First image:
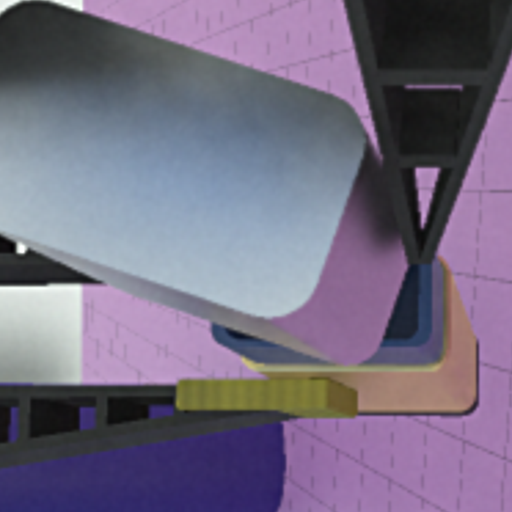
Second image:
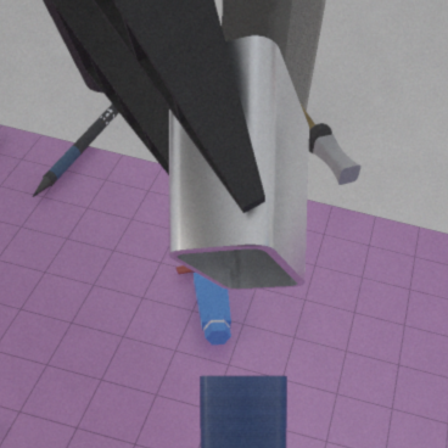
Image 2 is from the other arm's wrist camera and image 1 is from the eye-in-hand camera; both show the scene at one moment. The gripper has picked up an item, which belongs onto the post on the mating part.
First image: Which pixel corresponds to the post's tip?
[322, 288]
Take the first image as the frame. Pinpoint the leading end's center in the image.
[261, 248]
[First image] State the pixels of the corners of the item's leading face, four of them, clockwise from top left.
[154, 124], [426, 214], [369, 375], [95, 283]
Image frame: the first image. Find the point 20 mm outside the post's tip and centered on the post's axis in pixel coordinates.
[287, 253]
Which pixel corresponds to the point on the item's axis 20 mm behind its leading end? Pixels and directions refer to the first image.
[205, 201]
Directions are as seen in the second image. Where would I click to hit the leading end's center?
[243, 272]
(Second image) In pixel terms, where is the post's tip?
[243, 378]
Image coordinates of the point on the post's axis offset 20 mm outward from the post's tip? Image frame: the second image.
[243, 285]
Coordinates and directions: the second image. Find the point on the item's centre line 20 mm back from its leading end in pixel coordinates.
[245, 172]
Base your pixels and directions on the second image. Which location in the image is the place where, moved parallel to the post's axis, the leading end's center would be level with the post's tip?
[243, 378]
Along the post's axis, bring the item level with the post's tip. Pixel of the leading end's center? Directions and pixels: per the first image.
[303, 288]
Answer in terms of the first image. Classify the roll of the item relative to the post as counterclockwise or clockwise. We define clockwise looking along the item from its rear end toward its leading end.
Clockwise
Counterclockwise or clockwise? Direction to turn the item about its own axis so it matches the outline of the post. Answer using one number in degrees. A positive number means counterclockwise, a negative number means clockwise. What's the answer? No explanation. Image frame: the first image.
19
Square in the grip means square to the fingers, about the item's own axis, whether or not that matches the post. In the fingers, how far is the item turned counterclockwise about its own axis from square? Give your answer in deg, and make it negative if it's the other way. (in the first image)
-19
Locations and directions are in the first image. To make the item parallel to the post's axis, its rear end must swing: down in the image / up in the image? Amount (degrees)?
Up, 1°
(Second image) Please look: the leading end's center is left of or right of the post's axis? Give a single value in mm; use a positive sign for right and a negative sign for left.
0.0
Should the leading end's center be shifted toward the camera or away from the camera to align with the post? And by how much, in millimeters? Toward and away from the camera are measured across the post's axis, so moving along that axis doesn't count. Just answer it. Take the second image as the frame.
Away, 2.6 mm
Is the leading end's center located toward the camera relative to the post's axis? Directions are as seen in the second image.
Yes
